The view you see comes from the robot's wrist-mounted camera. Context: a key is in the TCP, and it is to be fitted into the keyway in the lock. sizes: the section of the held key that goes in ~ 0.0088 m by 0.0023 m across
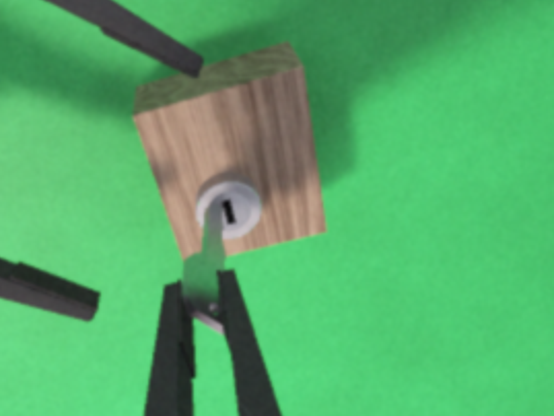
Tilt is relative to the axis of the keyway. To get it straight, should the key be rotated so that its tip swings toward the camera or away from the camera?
Away from the camera
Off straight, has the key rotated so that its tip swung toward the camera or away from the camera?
Toward the camera
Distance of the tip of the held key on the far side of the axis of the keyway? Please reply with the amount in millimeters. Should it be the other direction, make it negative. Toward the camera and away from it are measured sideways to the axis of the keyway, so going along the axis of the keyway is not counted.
-3
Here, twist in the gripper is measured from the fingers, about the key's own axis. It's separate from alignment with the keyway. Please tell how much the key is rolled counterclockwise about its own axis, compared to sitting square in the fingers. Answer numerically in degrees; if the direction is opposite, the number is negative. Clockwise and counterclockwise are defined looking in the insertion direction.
32
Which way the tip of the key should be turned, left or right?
It should be turned to the left.
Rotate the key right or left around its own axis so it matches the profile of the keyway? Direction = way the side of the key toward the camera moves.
Right
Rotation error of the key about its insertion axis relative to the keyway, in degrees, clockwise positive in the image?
-31
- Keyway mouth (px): [228, 212]
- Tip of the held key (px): [217, 207]
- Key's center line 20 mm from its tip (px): [214, 254]
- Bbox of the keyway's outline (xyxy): [220, 198, 236, 225]
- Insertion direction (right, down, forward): [-0.02, -0.62, 0.78]
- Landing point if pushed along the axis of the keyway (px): [217, 206]
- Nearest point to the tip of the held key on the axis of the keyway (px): [229, 213]
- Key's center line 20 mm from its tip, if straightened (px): [221, 241]
